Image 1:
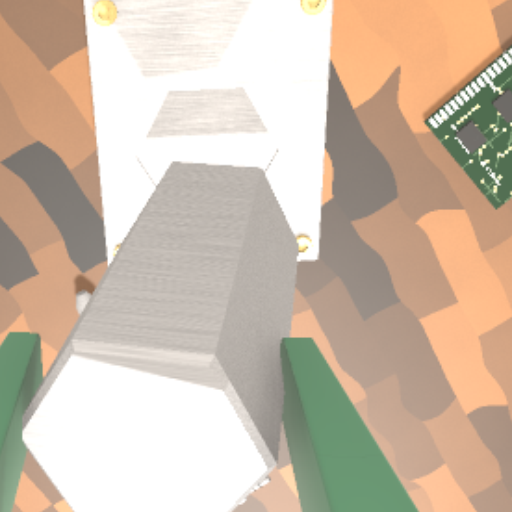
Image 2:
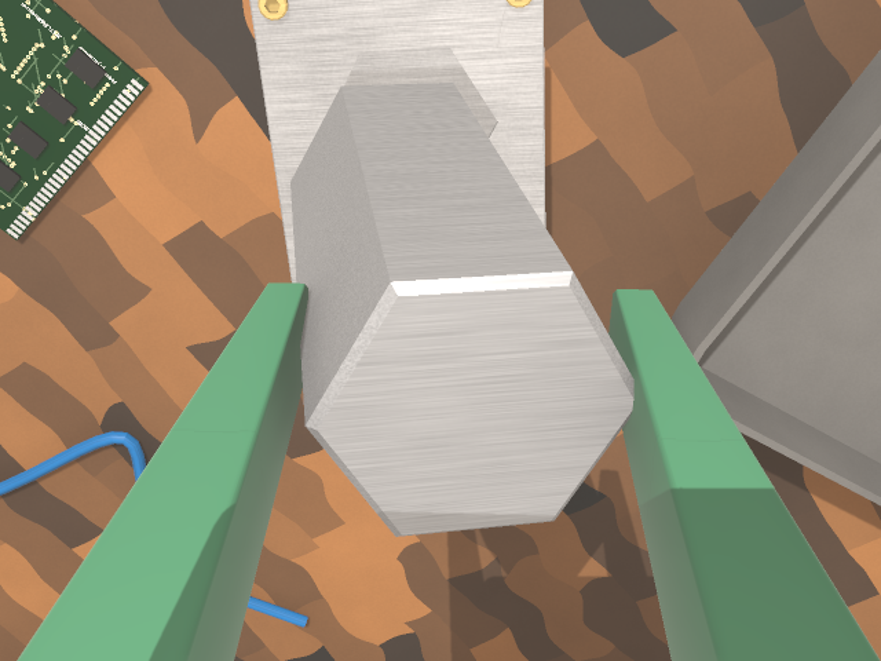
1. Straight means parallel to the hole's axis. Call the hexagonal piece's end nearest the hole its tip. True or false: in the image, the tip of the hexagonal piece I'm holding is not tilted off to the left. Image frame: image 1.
True

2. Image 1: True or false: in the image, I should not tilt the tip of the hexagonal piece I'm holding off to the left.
False

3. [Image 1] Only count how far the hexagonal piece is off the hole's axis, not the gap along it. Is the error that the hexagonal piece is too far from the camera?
Yes

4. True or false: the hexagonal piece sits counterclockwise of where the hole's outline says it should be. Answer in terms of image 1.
False.

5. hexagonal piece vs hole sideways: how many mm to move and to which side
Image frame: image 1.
1 mm, right

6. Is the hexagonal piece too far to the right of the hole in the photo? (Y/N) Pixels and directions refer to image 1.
N
